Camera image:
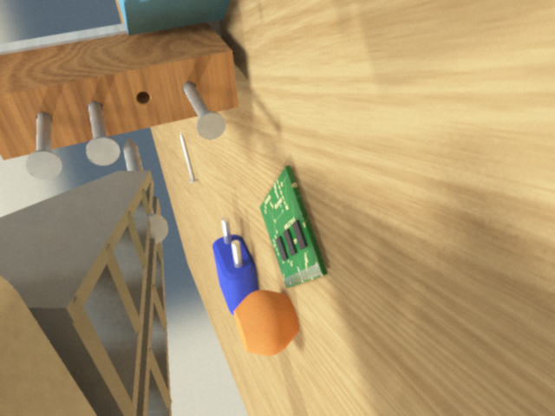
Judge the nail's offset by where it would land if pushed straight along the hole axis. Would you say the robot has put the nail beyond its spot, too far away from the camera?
Yes
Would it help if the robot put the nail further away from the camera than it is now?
No
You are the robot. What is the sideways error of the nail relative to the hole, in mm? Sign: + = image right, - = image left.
-8.1 mm
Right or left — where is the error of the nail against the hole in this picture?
Left
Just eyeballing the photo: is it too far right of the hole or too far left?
It's too far left.
